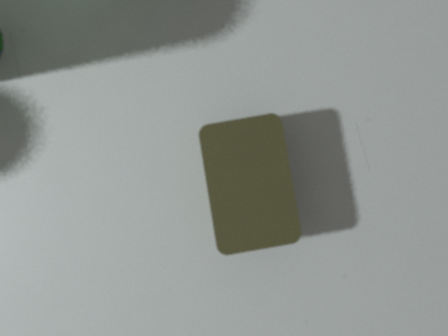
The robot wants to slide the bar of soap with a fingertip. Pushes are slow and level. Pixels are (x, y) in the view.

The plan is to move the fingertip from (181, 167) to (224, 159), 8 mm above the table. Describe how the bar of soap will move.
It slides, and turns clockwise by about 20° (seen from above).
